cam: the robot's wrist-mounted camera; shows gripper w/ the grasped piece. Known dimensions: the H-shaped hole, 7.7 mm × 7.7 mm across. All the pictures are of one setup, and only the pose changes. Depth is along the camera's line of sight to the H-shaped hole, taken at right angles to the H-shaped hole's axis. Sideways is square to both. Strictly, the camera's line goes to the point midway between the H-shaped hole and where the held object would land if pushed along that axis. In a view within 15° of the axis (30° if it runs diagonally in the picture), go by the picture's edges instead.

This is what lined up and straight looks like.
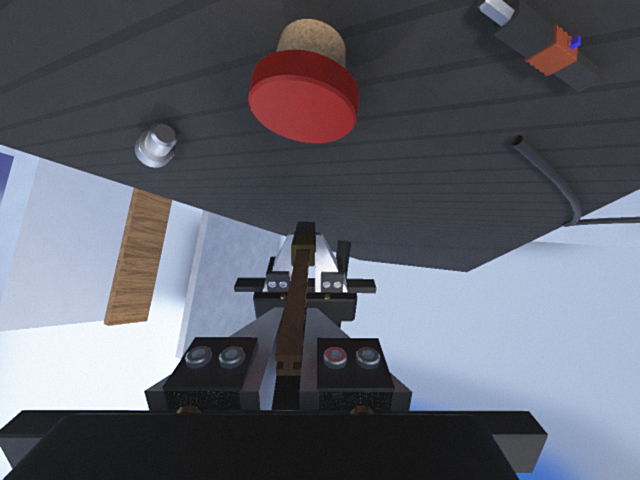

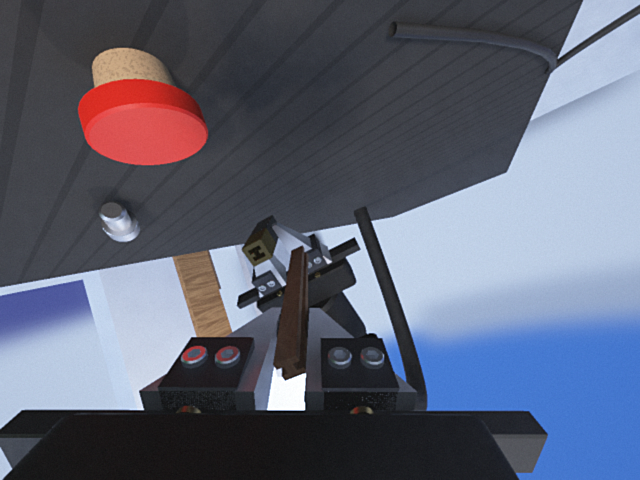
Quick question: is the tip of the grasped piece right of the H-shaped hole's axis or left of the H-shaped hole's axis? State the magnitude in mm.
Right, 24 mm
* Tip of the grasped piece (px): (299, 252)
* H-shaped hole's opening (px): (256, 253)
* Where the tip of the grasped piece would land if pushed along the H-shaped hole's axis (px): (300, 249)

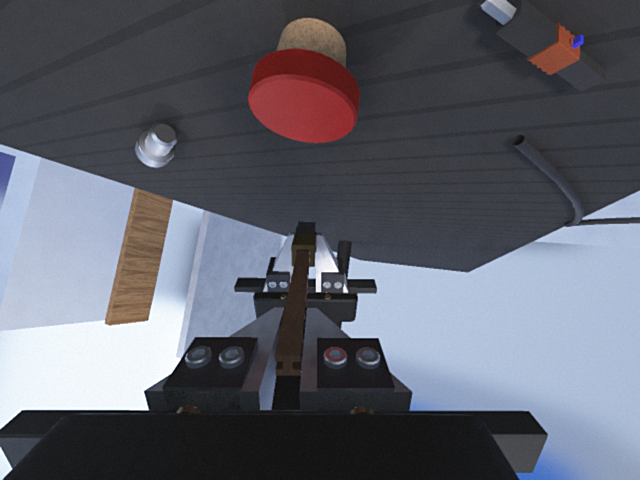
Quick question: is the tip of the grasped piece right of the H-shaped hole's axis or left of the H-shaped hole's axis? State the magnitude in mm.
0 mm
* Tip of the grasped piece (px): (303, 256)
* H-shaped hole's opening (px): (303, 256)
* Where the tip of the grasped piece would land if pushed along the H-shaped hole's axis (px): (303, 256)

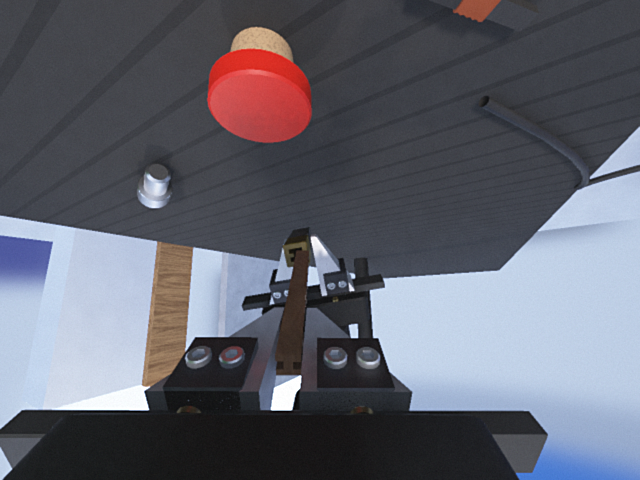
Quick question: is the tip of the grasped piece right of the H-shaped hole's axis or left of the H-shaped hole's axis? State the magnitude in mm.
Right, 4 mm
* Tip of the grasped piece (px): (302, 256)
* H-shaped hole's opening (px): (296, 254)
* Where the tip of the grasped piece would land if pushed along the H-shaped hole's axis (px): (302, 256)

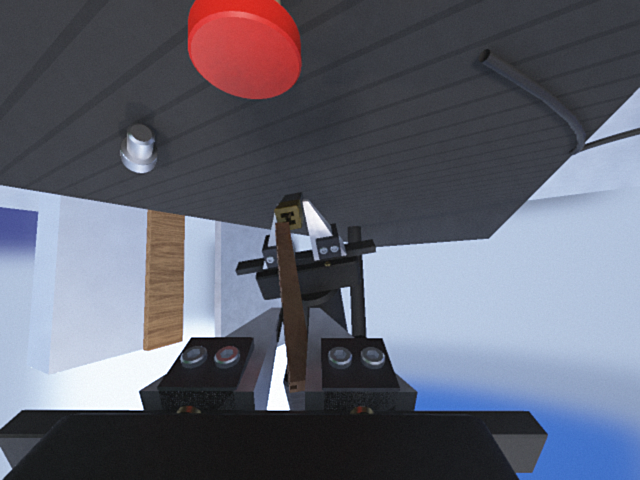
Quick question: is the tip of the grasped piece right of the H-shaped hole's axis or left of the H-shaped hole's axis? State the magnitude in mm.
Left, 1 mm
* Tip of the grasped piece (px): (281, 227)
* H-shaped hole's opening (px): (288, 218)
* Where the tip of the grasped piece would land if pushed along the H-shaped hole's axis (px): (284, 222)

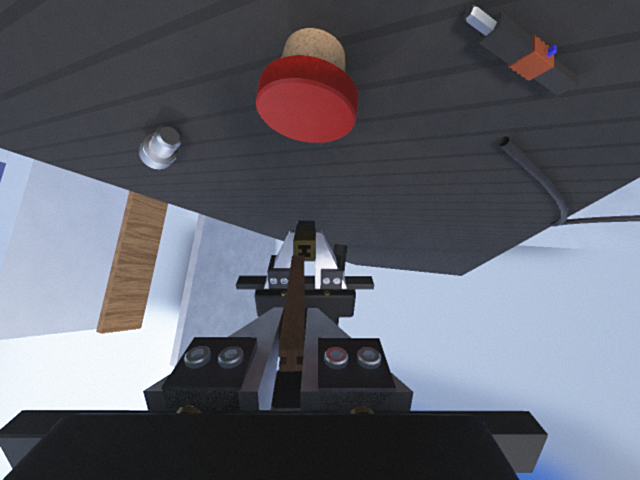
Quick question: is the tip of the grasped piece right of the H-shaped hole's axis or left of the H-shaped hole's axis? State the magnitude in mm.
Left, 3 mm
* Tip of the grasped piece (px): (298, 261)
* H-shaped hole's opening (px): (304, 251)
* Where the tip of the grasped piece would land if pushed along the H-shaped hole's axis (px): (298, 256)

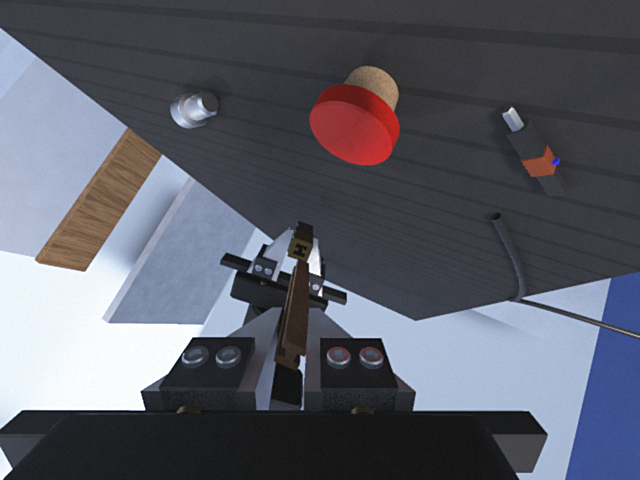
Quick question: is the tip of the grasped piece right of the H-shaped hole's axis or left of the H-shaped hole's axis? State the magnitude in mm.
Right, 2 mm
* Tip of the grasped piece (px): (301, 266)
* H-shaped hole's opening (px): (300, 250)
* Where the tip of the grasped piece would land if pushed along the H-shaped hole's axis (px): (302, 255)

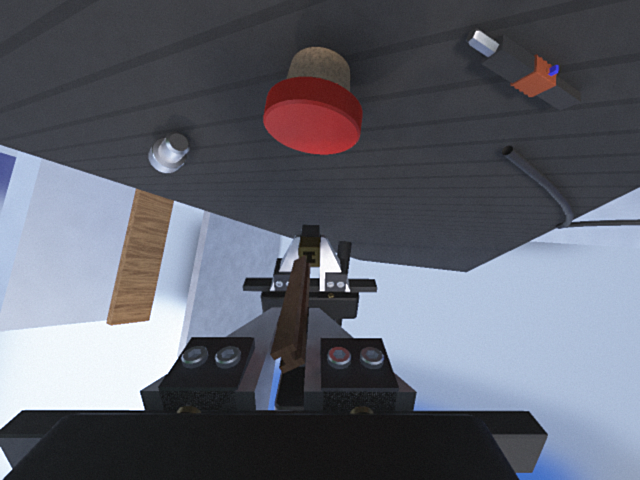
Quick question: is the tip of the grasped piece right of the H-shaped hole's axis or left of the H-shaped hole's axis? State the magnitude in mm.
Left, 4 mm
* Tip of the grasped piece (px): (302, 263)
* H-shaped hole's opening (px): (309, 257)
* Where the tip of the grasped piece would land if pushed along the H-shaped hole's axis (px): (303, 255)
